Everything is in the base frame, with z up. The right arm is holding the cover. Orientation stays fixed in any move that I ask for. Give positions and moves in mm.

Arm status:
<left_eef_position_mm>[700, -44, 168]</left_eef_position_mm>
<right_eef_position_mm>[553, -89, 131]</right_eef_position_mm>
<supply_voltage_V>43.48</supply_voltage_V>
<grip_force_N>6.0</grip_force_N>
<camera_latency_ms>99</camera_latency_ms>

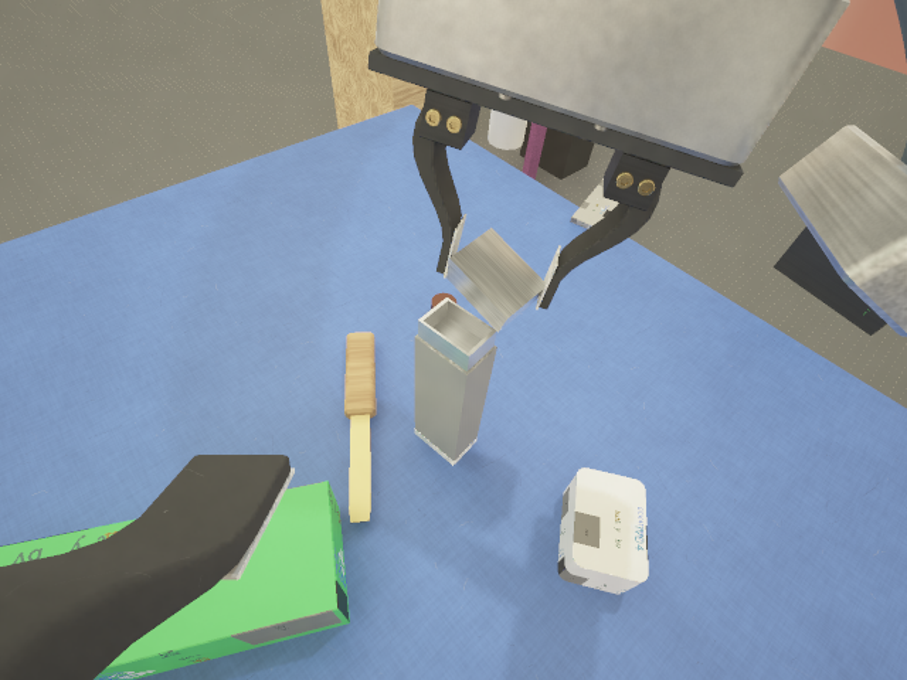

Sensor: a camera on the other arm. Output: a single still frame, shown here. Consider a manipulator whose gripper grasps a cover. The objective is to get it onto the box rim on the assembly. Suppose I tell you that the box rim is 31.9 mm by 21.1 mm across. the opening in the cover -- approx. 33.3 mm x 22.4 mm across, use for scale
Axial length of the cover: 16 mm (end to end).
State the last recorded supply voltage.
43.48 V

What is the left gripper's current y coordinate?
-44

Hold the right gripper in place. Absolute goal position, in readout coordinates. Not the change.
[553, -89, 131]
